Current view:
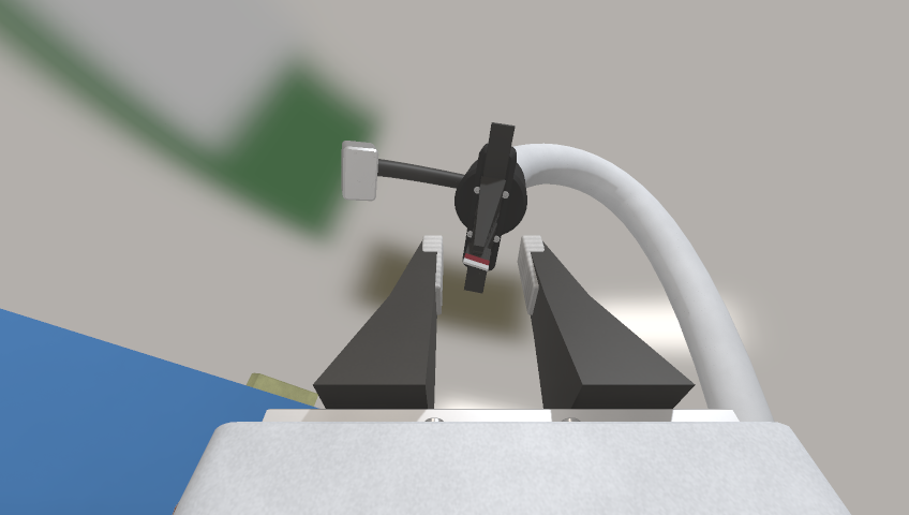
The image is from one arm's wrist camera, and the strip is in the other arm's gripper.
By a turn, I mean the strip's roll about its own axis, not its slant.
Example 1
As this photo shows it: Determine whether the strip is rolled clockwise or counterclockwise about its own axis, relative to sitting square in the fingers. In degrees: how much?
clockwise, 8°
